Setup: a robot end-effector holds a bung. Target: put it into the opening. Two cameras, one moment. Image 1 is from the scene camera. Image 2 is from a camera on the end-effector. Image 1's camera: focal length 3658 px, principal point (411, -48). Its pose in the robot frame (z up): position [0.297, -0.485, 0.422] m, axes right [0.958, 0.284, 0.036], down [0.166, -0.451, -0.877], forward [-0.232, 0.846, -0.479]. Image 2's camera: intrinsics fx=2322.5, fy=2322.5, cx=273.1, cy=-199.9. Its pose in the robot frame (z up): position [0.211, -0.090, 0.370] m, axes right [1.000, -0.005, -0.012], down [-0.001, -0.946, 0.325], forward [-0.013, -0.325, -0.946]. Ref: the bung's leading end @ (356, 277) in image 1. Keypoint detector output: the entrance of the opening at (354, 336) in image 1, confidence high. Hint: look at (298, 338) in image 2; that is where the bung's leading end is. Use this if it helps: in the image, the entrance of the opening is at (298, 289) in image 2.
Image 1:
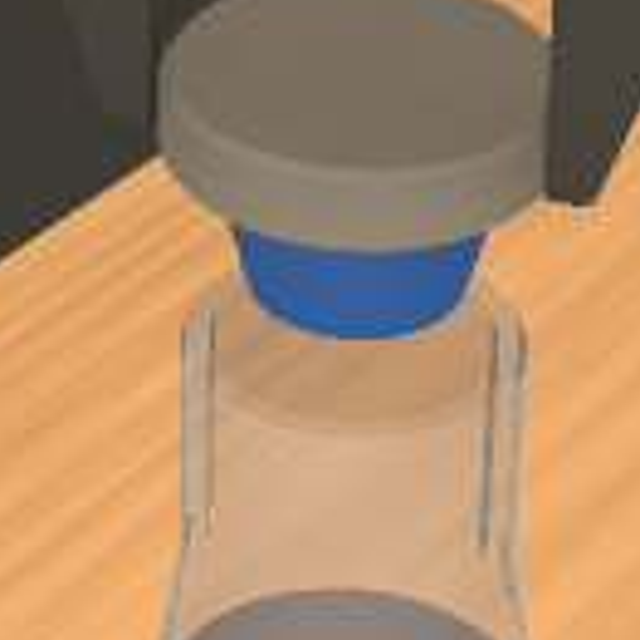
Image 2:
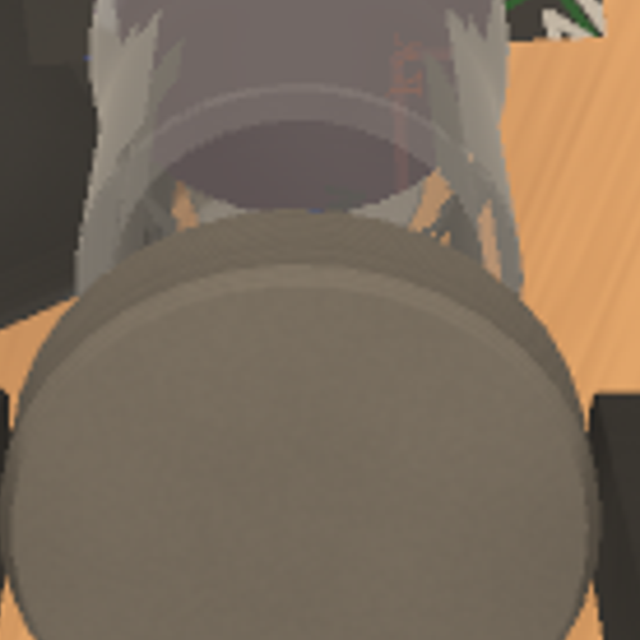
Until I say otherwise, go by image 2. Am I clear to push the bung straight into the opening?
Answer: Yes. It's lined up and straight, so guide it straight in.
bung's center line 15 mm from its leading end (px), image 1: (361, 150)
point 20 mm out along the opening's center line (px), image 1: (359, 169)
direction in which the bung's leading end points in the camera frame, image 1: [-0.04, 0.88, 0.48]
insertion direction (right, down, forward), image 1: [-0.04, 0.88, 0.48]
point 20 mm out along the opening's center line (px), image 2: (298, 436)
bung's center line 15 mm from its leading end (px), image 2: (299, 454)
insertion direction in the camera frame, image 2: [0.01, -0.32, 0.95]
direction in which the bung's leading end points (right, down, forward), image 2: [0.01, -0.32, 0.95]
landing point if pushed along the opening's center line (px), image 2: (299, 289)
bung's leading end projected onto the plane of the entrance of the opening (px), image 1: (354, 336)
